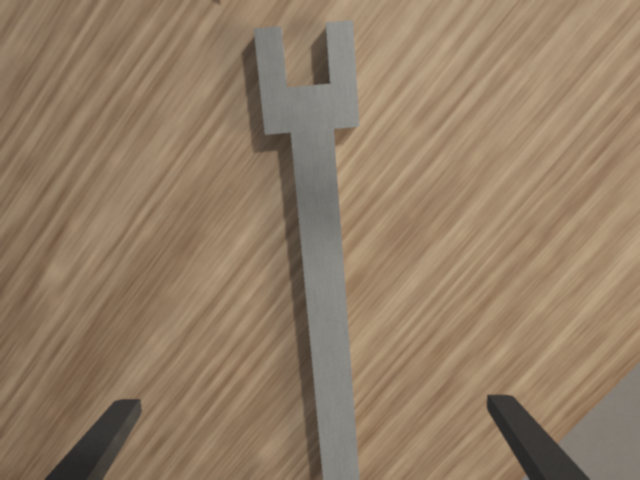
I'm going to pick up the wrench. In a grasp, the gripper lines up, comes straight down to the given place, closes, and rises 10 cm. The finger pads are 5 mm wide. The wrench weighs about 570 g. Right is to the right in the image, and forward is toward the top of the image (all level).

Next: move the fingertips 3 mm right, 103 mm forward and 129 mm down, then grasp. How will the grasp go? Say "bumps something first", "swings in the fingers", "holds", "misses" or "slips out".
swings in the fingers

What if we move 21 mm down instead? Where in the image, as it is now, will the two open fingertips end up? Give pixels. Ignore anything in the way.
(164, 369) and (463, 365)

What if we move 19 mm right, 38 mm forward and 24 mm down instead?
(221, 248) and (530, 246)

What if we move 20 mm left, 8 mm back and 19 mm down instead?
(100, 394) and (400, 391)
